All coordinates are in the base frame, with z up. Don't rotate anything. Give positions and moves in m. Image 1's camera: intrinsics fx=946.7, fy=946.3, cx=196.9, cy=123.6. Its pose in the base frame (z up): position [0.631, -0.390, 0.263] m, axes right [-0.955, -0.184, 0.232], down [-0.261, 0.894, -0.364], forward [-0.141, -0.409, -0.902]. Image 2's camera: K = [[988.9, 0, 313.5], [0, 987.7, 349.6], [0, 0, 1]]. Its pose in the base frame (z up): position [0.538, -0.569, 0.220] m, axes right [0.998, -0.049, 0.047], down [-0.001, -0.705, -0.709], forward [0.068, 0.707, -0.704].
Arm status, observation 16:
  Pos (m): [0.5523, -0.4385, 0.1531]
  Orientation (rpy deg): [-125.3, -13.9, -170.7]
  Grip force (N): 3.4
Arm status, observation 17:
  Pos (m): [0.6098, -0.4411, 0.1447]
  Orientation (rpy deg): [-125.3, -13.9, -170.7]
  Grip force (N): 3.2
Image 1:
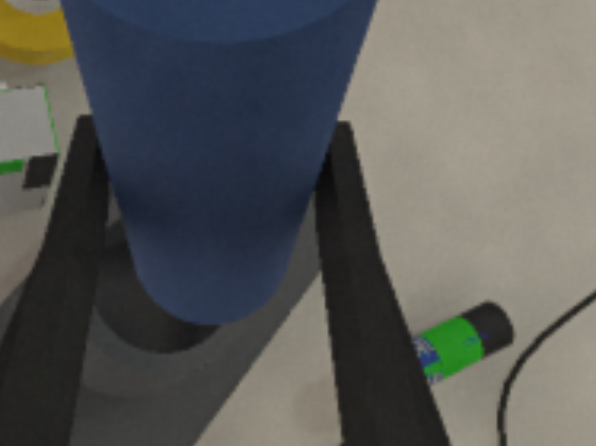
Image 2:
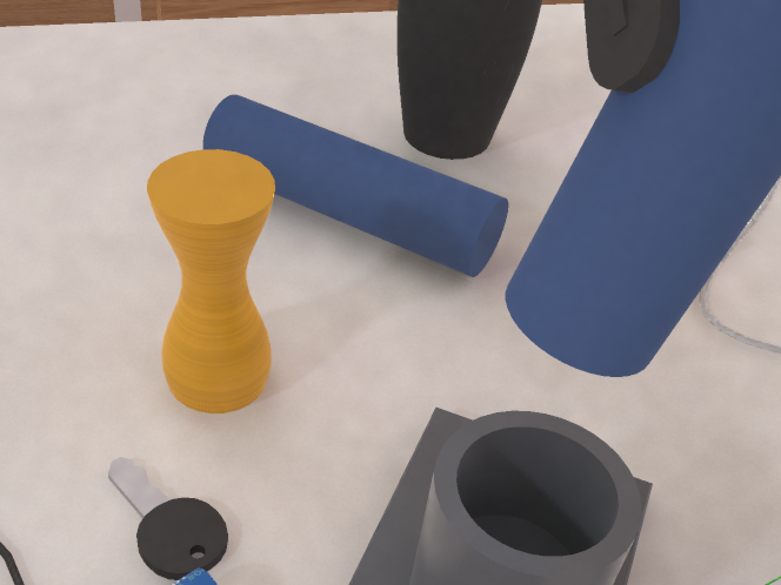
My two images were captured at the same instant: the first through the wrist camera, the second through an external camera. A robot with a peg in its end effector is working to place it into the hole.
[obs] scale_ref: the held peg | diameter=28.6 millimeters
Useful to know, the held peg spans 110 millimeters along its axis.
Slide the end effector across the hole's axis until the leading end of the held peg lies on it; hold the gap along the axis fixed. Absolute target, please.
[0.6105, -0.4451, 0.1447]
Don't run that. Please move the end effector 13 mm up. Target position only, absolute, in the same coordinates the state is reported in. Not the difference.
[0.6098, -0.4411, 0.1577]
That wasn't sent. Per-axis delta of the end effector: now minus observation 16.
[0.0575, -0.0026, -0.0084]
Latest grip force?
3.2 N
